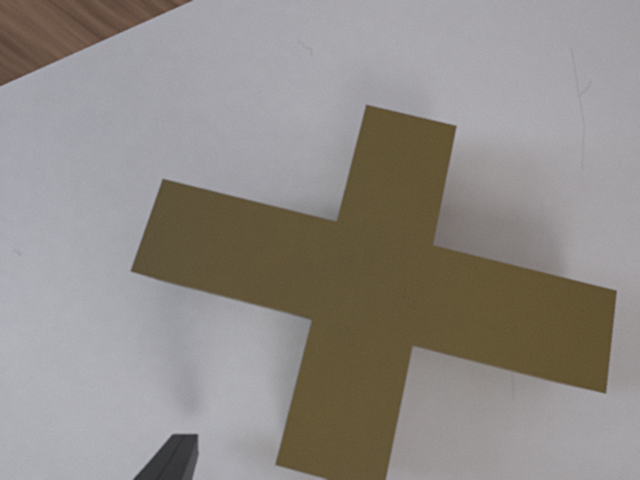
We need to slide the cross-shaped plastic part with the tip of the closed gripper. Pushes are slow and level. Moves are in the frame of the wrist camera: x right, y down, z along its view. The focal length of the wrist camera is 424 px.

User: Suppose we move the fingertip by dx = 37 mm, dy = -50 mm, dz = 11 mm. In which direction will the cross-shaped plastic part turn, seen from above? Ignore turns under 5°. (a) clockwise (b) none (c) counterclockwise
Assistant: a

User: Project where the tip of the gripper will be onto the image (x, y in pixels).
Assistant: (321, 257)

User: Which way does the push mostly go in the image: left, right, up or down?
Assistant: up

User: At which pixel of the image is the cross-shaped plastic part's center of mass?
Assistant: (368, 285)
